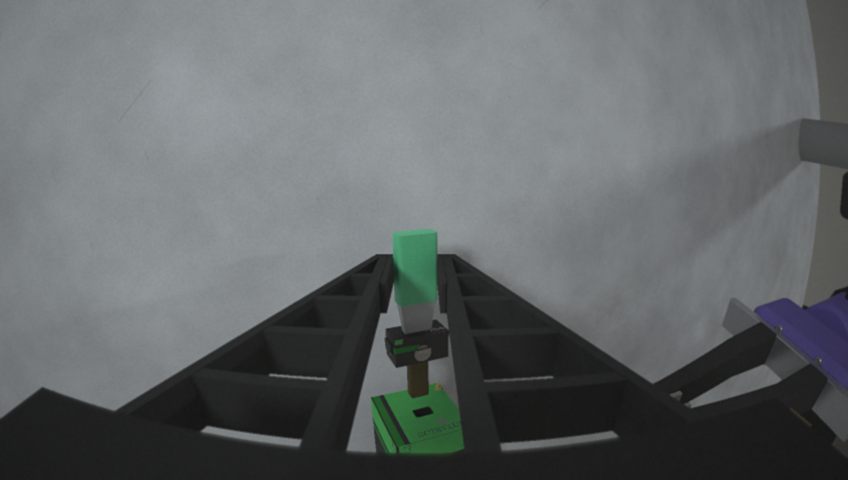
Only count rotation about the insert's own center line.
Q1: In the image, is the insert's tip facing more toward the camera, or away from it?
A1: Away
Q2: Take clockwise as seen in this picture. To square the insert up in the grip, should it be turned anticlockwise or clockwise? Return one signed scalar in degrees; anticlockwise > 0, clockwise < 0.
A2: -23
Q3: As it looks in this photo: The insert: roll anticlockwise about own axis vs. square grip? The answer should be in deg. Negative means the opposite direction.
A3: 23
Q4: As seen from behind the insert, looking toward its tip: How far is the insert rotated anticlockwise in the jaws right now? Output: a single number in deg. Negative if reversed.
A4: 23
